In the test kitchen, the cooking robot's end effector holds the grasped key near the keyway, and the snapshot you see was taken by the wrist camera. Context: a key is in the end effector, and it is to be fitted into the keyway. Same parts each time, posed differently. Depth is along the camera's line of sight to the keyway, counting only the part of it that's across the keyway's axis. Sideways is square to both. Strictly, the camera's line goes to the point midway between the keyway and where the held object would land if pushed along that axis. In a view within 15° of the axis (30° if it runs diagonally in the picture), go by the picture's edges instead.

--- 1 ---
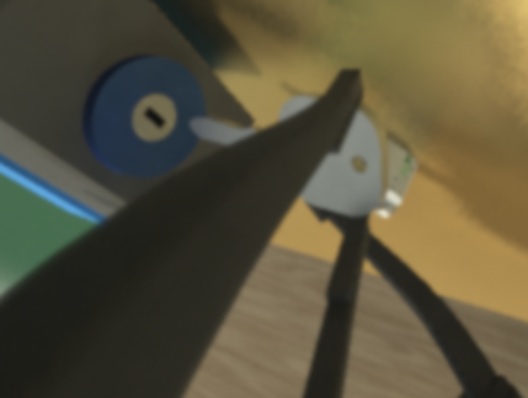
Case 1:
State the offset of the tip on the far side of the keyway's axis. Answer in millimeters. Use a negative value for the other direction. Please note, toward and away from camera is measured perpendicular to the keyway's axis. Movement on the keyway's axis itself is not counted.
+3.6

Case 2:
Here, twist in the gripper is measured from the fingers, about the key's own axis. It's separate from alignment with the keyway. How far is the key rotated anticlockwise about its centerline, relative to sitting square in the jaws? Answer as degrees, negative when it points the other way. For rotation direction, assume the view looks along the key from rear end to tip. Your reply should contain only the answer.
0

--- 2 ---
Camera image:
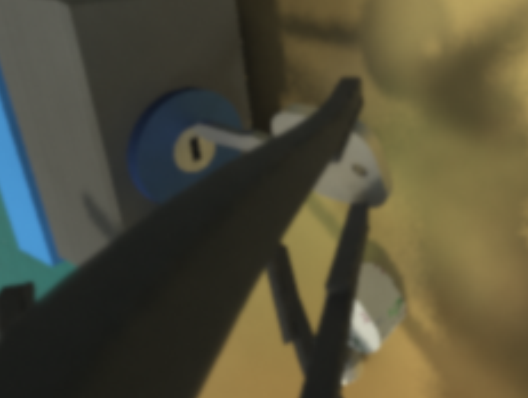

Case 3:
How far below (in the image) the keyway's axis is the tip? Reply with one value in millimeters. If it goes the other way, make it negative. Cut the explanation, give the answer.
-5.4

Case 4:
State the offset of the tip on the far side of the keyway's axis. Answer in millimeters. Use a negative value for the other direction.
-2.1

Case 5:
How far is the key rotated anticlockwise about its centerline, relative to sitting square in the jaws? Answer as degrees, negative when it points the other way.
+22

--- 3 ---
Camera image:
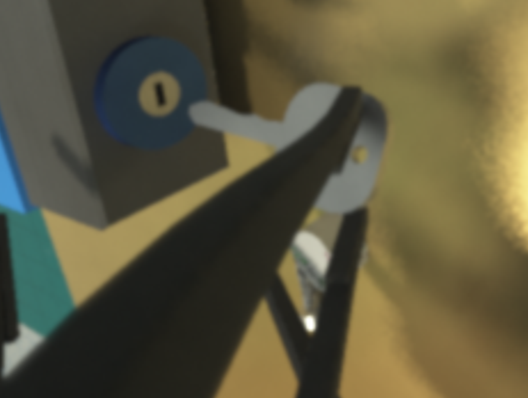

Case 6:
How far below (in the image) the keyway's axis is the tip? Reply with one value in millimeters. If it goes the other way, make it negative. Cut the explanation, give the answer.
+2.4

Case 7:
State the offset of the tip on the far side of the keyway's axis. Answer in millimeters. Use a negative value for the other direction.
-4.2

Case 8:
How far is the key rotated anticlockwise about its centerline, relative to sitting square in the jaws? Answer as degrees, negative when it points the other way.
-29

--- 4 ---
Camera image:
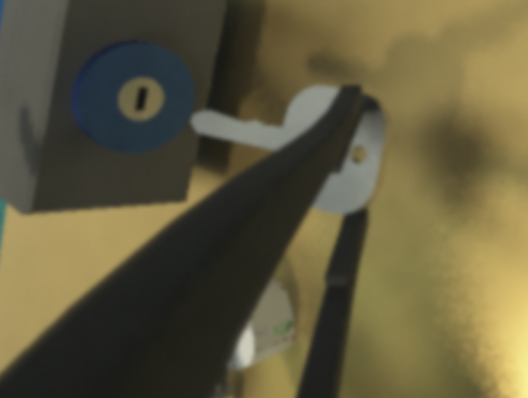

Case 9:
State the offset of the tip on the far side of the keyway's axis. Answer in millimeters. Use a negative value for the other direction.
+1.3

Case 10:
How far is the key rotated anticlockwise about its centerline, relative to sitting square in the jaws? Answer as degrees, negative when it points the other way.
-27

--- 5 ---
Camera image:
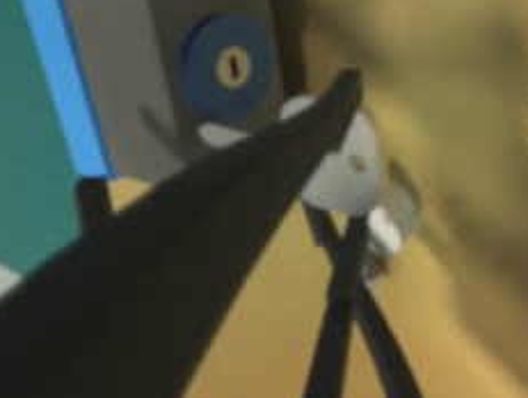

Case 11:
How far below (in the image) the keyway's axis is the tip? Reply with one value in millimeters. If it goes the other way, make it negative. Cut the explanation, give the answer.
+18.8

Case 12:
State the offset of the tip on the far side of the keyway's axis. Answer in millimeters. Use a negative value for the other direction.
-15.3

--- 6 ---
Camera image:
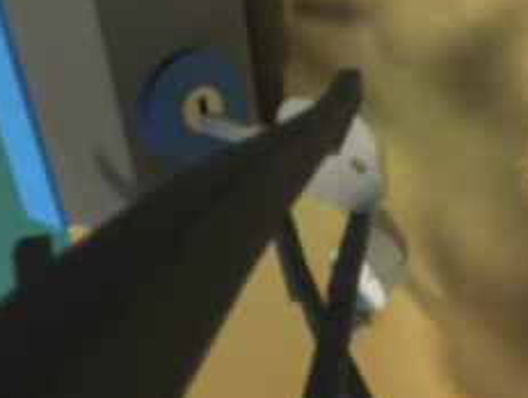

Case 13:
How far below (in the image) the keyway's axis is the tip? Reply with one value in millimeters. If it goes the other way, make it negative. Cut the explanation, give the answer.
+3.0

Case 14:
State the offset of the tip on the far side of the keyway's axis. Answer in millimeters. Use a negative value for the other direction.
-2.8

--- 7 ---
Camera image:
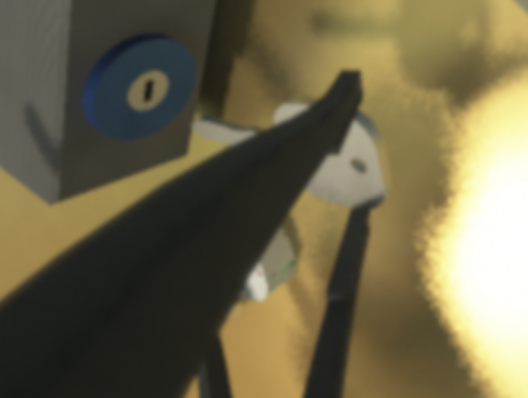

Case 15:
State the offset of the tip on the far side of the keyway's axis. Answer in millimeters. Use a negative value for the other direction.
-4.5

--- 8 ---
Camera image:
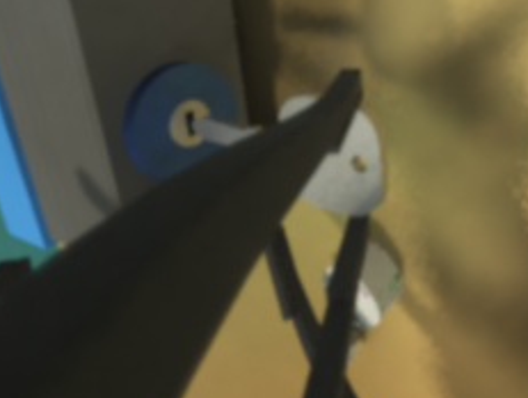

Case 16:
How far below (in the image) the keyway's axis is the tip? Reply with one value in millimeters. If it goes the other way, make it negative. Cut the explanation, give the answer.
0.0

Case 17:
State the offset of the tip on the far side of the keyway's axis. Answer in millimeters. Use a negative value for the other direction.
0.0

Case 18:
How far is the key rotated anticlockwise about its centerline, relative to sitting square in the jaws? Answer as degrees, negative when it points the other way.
0
